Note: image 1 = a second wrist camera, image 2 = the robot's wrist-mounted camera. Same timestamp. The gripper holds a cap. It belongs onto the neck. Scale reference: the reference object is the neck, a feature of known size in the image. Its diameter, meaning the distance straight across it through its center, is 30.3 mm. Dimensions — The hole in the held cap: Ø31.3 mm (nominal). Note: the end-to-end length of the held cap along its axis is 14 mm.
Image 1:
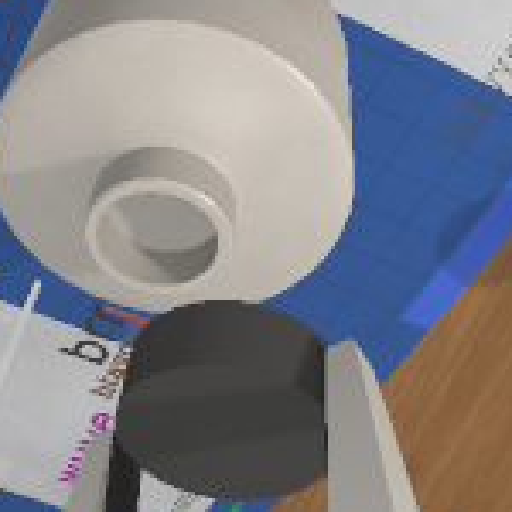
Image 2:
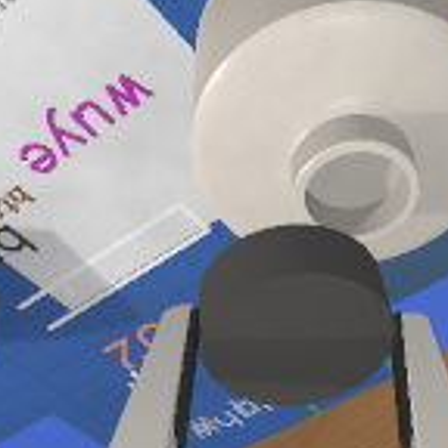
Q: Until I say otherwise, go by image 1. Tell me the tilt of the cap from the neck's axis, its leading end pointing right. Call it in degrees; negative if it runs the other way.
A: +2

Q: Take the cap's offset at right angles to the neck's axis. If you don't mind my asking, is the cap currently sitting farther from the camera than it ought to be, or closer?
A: closer

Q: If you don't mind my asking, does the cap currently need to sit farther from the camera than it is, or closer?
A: farther

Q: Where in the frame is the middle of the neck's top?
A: x=156, y=240

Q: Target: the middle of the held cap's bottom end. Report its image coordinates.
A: x=235, y=374

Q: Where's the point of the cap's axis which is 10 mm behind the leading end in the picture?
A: x=228, y=421

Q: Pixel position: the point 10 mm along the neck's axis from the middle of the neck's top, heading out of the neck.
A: x=150, y=274

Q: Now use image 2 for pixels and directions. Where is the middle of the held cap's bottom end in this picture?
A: x=290, y=293

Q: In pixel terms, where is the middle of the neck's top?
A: x=357, y=195

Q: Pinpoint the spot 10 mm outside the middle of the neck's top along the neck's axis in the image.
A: x=362, y=222

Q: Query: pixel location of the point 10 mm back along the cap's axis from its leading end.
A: x=296, y=330

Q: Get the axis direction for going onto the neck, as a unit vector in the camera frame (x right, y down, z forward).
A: [-0.05, -0.68, 0.74]

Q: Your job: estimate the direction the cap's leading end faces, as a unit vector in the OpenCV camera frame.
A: [-0.10, -0.67, 0.73]

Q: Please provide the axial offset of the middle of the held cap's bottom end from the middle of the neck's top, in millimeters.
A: 38 mm

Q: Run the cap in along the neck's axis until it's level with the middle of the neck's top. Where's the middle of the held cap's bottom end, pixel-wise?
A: x=281, y=179

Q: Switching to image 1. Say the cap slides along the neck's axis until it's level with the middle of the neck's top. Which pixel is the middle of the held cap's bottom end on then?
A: x=248, y=228

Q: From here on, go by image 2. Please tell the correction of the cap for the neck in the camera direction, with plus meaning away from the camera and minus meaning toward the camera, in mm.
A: +8 mm
